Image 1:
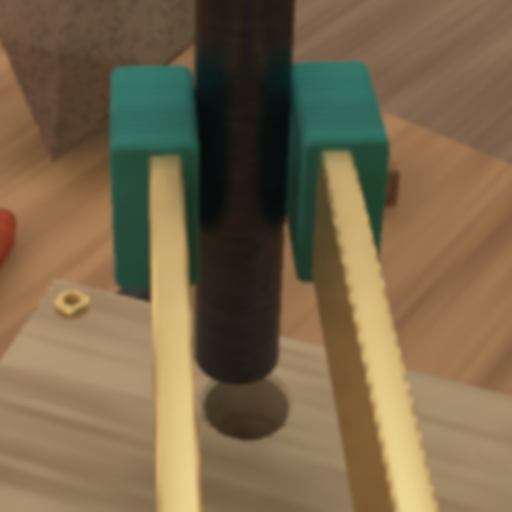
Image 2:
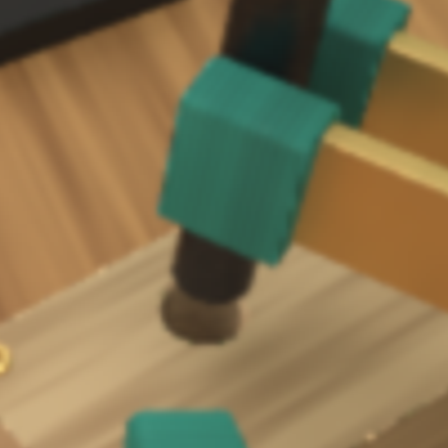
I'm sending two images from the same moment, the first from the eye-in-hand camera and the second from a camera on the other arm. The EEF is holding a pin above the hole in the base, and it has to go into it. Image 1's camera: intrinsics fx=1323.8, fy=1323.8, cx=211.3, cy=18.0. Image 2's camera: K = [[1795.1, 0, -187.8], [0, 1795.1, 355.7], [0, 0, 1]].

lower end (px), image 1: (236, 353)
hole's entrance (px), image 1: (246, 403)
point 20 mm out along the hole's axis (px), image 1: (249, 301)
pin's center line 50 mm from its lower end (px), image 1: (243, 54)
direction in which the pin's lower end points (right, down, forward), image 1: [-0.01, 0.86, 0.51]
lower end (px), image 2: (212, 272)
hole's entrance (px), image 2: (201, 310)
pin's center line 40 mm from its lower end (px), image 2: (263, 70)
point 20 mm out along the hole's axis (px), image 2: (224, 221)
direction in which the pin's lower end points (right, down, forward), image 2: [0.01, 0.62, 0.79]
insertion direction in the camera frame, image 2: [0.01, 0.62, 0.79]
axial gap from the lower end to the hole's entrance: 11 mm
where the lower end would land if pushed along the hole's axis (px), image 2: (200, 319)
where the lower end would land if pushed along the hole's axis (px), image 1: (235, 407)
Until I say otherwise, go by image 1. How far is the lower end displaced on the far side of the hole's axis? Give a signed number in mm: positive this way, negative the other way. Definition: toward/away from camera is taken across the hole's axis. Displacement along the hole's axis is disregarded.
-1
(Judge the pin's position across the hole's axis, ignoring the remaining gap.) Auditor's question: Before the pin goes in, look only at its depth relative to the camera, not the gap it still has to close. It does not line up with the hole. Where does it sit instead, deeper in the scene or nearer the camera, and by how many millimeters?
Nearer the camera, 1 mm
